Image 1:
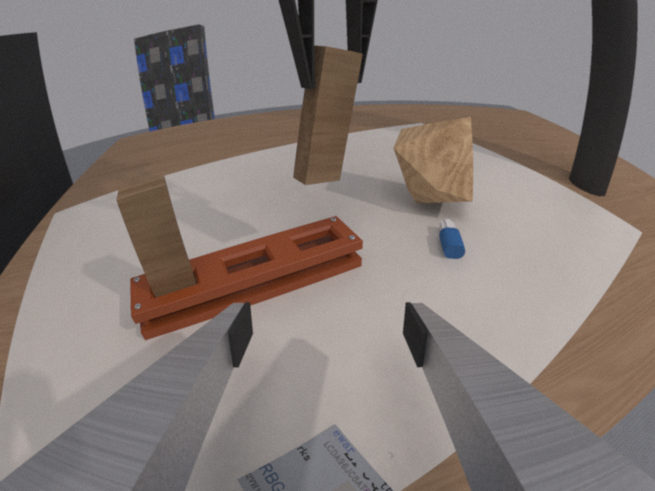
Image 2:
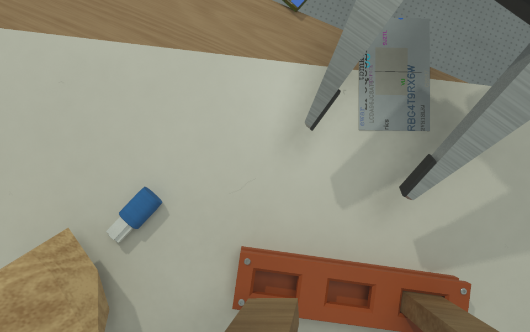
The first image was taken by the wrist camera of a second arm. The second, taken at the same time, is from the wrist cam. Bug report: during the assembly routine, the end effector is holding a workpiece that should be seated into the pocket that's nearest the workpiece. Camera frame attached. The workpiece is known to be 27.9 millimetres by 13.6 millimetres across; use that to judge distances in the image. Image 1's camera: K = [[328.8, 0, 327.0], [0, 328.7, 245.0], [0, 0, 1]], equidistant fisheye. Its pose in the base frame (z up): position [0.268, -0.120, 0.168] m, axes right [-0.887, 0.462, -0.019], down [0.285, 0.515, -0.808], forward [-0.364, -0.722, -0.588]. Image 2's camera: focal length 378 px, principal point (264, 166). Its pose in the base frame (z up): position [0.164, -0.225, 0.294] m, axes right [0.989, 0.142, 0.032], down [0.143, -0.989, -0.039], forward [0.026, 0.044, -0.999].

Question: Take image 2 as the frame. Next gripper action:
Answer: Tilt the workpiece's tail end 10° to the right and 4° away from the viewer, pivoting on its tip. Twist it 11° clockwise, as seen from its tail end. Move the workpiece 4 mm to the right and 1 mm toward the viewer. Then push it straight in.
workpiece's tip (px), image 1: (316, 179)
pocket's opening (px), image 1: (316, 237)
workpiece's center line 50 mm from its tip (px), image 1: (328, 102)
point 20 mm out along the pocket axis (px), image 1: (314, 212)
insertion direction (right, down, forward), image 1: [0.02, 0.81, 0.59]
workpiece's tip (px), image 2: (273, 310)
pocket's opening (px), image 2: (275, 285)
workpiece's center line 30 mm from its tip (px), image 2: (265, 329)
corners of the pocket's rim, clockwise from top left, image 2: (255, 271), (299, 277), (296, 299), (252, 294)
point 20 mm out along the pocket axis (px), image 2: (277, 294)
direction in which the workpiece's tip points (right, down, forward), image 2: [0.16, 0.07, 0.99]
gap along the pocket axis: 42 mm
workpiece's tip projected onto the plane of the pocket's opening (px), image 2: (270, 288)
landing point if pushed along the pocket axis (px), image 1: (318, 234)

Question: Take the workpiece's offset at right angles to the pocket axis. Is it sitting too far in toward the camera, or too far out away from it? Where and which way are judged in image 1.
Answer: Too far out away from it

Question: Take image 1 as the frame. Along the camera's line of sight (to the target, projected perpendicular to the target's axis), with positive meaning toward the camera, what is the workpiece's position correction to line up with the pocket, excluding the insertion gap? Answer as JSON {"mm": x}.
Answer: {"mm": 4}

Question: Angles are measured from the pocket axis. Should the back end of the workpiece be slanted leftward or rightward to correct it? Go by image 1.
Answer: It should be slanted leftward.
